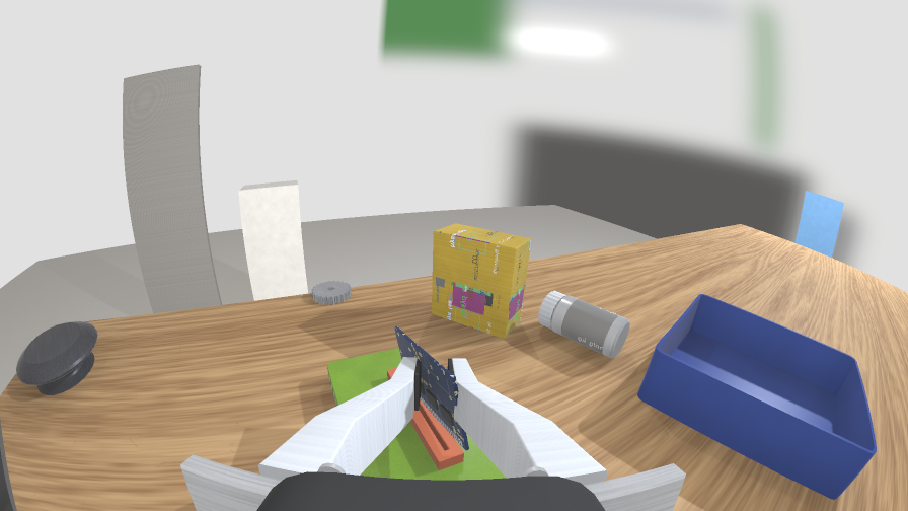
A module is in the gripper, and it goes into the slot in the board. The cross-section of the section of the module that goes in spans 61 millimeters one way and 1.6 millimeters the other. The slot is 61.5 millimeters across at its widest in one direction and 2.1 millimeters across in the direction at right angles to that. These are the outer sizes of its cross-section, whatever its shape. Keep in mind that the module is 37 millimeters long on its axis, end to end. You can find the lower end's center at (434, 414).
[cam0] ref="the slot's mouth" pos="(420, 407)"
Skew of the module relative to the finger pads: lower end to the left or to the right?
right
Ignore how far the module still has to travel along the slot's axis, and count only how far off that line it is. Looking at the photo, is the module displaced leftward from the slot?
No
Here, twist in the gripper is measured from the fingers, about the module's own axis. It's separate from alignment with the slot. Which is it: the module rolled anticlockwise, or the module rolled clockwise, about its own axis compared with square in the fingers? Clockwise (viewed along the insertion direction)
anticlockwise
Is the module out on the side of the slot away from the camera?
No
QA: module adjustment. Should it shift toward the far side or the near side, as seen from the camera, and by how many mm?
Far side, 13.3 mm
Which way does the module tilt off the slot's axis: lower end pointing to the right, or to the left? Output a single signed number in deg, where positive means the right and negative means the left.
10.7
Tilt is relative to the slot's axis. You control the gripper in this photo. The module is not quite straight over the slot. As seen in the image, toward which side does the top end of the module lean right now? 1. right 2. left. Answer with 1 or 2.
2
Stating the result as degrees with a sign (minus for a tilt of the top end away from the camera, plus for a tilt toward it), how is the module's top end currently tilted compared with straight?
-8.3°
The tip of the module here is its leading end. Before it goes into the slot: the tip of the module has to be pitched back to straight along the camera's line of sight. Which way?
Away from the lens
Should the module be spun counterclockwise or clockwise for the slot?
Clockwise
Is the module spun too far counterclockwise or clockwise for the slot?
Counterclockwise
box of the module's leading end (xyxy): [409, 387, 468, 449]
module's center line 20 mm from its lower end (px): (426, 380)
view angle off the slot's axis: 44.9 deg
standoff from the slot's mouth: 8.4 mm
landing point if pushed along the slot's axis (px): (434, 426)
